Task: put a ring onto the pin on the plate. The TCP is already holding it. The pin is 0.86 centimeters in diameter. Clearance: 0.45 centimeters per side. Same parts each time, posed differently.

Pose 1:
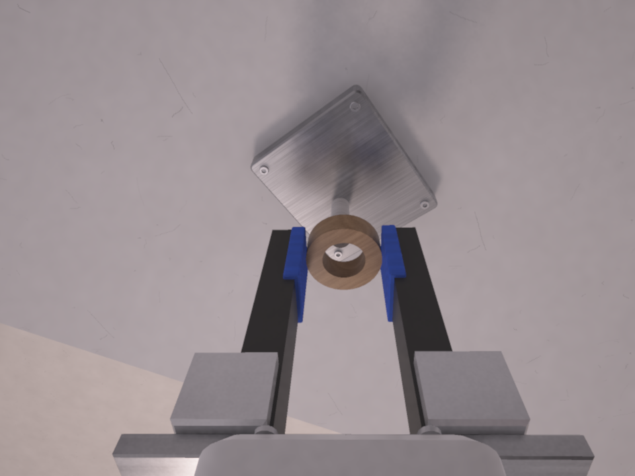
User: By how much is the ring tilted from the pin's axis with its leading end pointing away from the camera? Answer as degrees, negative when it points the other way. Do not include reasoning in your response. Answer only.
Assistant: 0
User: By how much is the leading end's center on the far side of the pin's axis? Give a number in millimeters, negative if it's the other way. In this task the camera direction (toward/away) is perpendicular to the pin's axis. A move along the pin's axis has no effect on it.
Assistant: 1.3
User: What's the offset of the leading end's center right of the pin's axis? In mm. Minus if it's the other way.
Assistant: 1.3
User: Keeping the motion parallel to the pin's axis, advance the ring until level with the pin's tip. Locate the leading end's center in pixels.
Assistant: x=343, y=242

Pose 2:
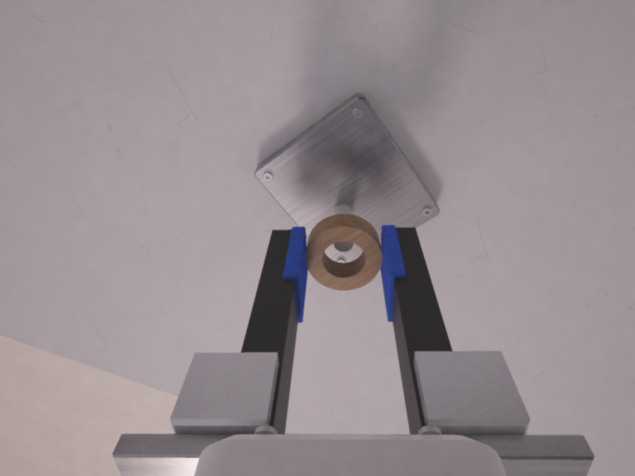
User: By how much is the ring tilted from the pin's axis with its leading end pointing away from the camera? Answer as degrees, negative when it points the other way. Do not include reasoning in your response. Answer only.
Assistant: 0
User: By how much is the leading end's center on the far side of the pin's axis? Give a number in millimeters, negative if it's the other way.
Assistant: 0.0
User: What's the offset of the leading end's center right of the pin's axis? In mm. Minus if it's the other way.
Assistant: 0.0
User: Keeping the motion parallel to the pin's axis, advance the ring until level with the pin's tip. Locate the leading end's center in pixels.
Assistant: x=343, y=243

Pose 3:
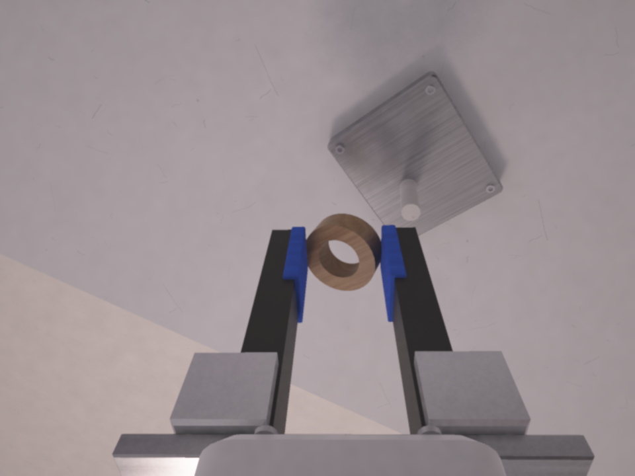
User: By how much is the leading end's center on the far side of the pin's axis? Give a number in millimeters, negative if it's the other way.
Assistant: 4.7
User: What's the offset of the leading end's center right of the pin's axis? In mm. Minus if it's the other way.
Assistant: -27.2
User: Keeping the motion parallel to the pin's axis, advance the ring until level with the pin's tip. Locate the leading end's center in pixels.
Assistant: x=351, y=220

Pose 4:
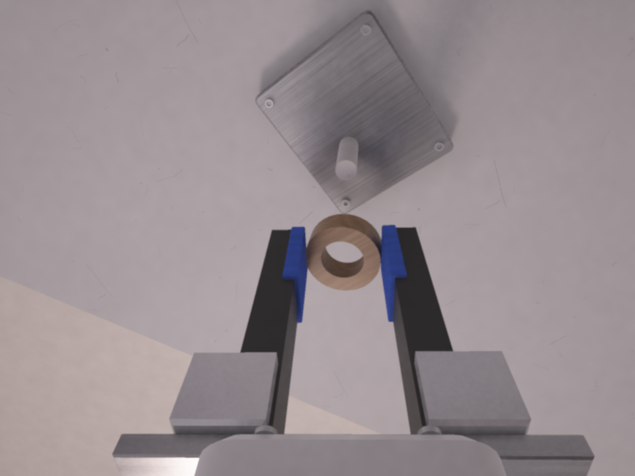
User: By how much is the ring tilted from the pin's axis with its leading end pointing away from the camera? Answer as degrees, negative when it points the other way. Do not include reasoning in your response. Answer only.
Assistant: -1
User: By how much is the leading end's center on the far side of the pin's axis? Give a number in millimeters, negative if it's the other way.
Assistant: 32.2
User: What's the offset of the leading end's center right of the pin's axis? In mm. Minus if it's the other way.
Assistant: 2.8
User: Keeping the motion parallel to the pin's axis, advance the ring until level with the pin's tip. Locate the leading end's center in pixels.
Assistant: x=346, y=239

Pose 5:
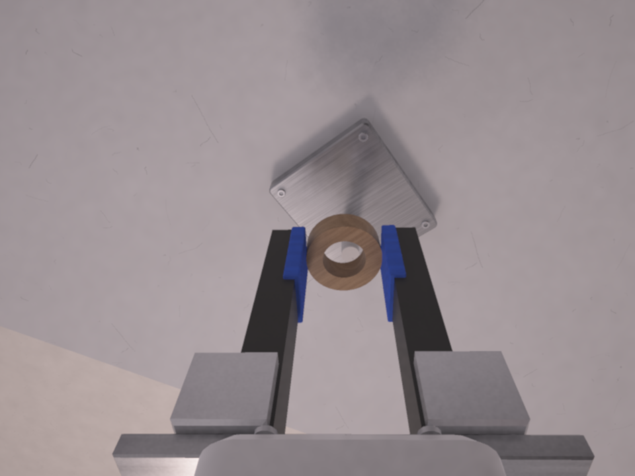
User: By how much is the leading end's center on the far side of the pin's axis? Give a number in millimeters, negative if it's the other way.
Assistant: -16.1
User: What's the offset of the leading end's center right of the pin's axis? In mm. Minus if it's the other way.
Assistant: -3.2
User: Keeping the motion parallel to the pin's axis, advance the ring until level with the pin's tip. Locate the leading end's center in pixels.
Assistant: x=342, y=225

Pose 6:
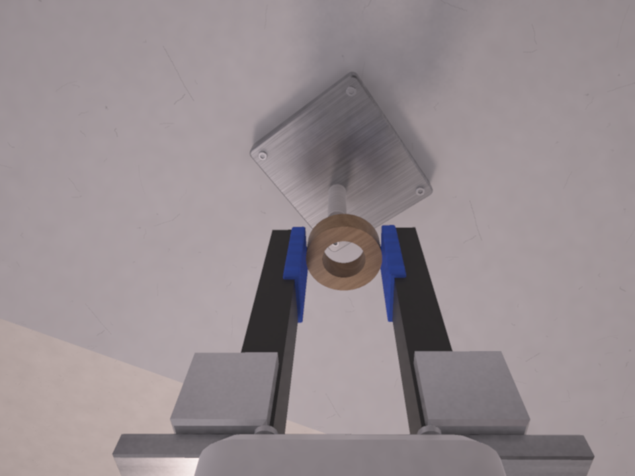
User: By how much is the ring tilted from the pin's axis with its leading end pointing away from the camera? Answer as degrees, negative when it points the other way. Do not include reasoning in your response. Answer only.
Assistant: 0
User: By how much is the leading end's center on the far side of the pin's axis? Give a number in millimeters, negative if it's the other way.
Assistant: 7.5
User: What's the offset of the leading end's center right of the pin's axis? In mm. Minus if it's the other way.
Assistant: 2.8
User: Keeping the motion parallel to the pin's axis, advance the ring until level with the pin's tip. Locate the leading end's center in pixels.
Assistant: x=343, y=235

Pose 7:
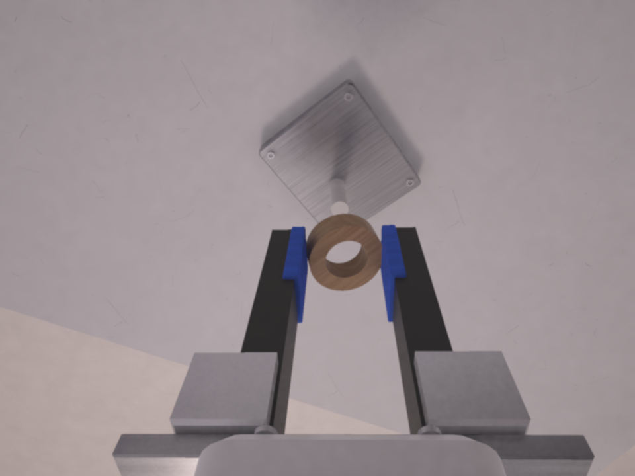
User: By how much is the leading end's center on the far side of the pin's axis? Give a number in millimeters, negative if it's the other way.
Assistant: -1.5
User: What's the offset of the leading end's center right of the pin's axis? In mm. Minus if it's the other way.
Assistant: -1.3
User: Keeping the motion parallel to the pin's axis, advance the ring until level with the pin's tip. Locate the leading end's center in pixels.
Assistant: x=337, y=206

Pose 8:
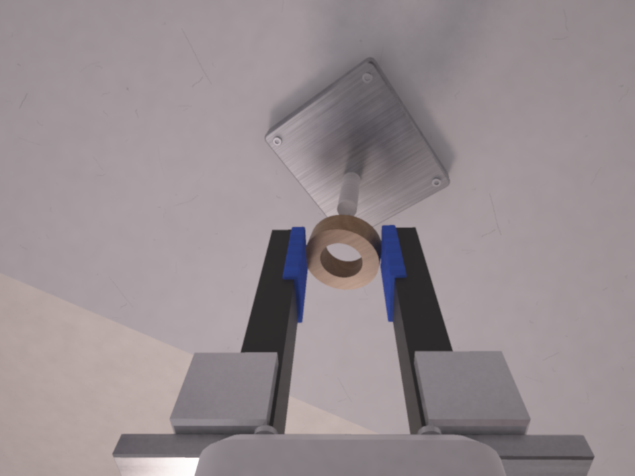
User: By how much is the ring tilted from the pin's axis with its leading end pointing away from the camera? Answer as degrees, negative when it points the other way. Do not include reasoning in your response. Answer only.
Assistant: -3
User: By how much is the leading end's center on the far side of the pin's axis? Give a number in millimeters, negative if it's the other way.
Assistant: 11.4
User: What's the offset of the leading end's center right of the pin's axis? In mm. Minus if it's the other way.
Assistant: 1.8
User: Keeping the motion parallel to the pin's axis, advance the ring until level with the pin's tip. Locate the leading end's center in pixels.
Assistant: x=347, y=232
